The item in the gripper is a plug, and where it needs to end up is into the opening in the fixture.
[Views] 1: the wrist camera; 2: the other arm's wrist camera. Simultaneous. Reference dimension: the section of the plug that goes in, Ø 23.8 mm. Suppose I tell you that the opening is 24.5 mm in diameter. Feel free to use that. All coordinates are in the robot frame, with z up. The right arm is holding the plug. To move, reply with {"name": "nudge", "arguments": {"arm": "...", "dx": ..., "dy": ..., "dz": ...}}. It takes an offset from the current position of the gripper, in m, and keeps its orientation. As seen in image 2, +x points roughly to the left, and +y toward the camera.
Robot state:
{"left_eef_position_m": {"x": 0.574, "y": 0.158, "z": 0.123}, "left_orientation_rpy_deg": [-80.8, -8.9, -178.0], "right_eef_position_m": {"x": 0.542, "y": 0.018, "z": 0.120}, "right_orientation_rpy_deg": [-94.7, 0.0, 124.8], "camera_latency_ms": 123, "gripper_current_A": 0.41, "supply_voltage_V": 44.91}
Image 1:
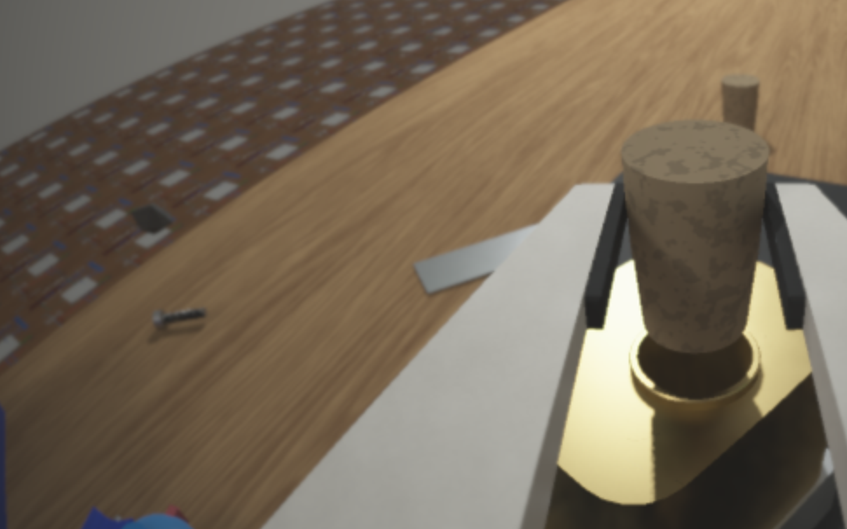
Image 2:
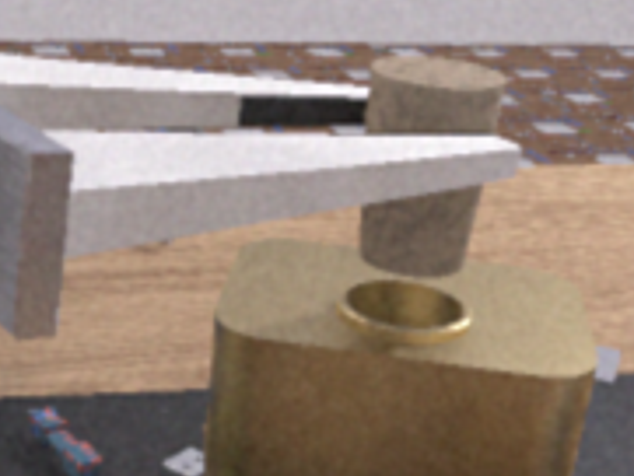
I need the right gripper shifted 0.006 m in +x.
{"name": "nudge", "arguments": {"arm": "right", "dx": 0.006, "dy": 0.000, "dz": 0.000}}
